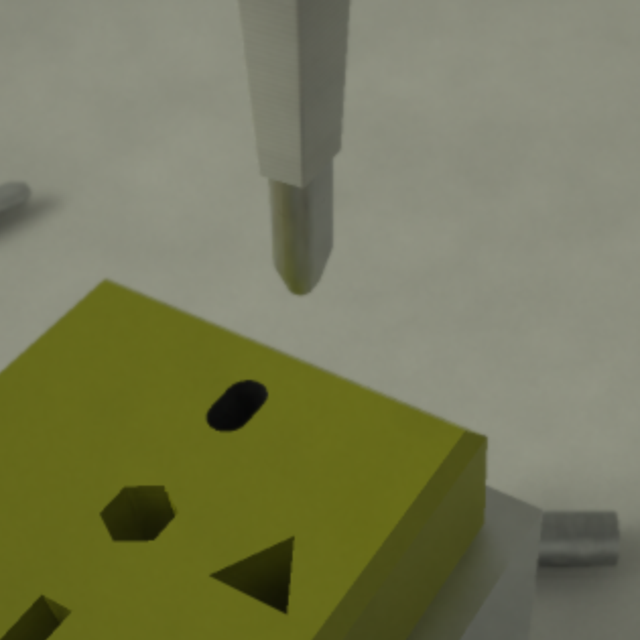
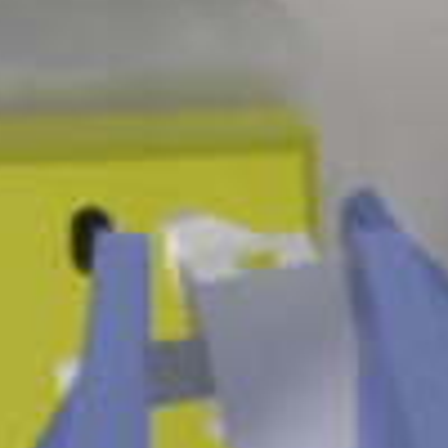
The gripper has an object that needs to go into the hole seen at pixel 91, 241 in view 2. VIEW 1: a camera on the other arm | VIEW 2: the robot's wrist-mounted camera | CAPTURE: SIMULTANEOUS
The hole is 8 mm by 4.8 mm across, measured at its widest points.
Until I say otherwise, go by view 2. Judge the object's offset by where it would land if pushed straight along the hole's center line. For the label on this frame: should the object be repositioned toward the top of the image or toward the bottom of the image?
Bottom
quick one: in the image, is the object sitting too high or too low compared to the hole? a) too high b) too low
a
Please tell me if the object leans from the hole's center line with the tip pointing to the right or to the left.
Left
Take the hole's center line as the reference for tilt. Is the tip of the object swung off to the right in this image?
No.
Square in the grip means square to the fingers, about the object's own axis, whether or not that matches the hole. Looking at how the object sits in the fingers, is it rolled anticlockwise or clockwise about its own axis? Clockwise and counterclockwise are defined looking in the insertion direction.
Anticlockwise
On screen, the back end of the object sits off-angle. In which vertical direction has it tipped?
Up
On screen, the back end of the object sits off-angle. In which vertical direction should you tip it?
Down
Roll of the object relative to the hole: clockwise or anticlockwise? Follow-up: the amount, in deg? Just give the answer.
8° anticlockwise
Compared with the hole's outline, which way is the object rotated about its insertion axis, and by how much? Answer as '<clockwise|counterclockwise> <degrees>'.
counterclockwise 8
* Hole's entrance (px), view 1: (237, 405)
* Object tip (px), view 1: (304, 283)
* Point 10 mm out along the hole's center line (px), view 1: (219, 337)
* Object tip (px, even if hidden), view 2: (179, 239)
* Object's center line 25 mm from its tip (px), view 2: (211, 278)
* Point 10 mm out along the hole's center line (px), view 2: (95, 266)
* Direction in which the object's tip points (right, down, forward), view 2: [-0.11, 0.07, 0.99]
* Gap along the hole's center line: 17.0 mm
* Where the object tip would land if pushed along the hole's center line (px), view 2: (166, 199)
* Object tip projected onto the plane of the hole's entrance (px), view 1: (323, 406)
